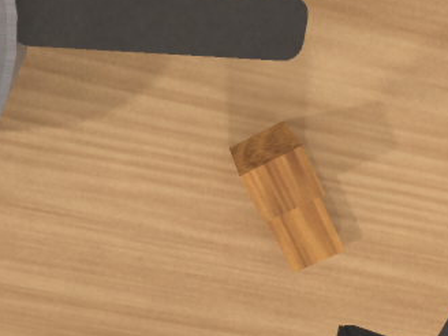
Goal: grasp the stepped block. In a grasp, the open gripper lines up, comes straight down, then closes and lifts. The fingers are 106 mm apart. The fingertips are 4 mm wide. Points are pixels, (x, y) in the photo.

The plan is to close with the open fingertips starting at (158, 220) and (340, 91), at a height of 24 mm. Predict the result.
It's held firmly, and lifts cleanly.
